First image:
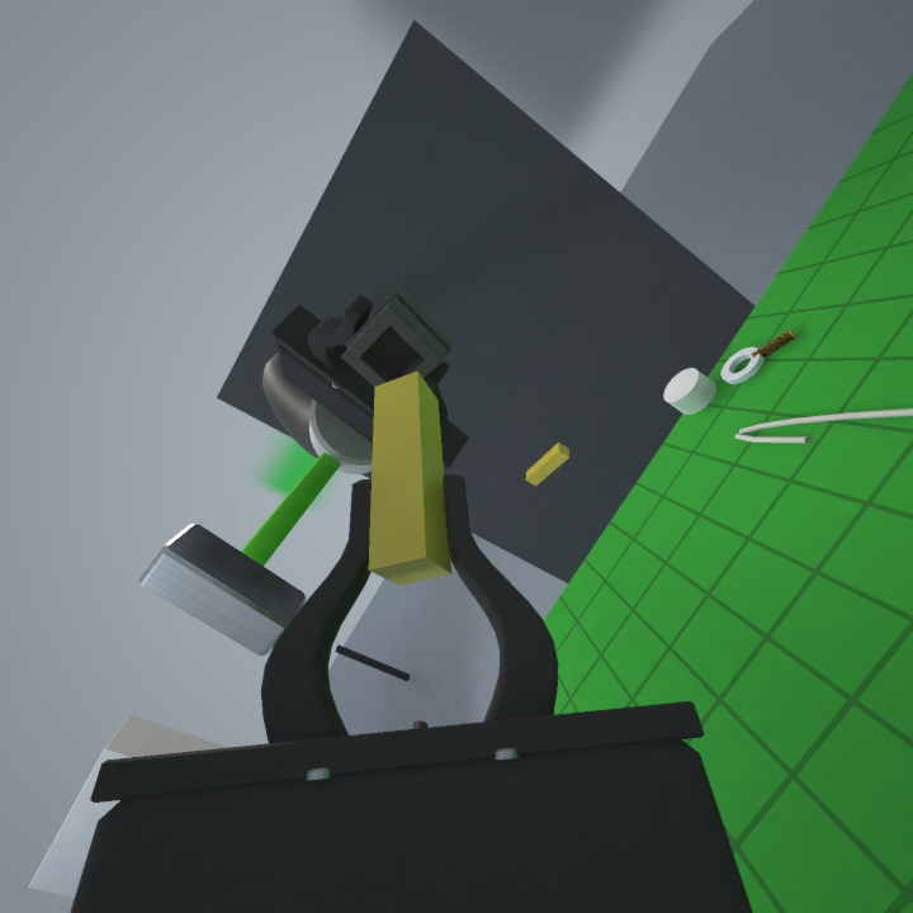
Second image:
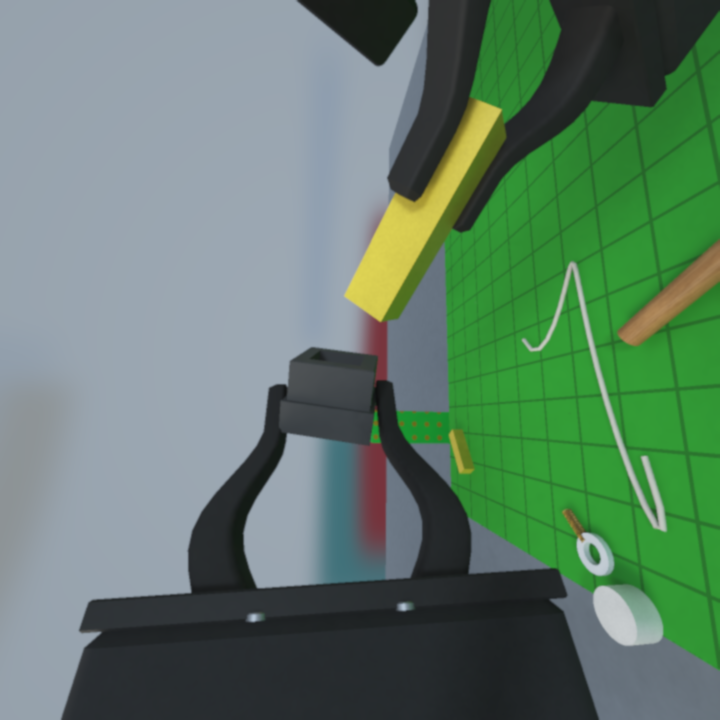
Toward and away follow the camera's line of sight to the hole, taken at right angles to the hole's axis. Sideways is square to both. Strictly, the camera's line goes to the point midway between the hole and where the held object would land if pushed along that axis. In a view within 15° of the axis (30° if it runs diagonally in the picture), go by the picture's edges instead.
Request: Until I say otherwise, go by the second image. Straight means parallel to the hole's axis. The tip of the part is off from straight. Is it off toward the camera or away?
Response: away

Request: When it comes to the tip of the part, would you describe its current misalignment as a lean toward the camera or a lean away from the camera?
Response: Away

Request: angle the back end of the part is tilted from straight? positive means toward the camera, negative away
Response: +13.6°

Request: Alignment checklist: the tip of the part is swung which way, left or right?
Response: left

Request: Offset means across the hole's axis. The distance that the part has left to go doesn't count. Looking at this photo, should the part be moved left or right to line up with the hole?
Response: It should be moved left.

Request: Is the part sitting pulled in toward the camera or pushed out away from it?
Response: Pushed out away from the camera, 1.0 mm.

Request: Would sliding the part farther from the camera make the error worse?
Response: Yes

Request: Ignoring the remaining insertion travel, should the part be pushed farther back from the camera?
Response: No.
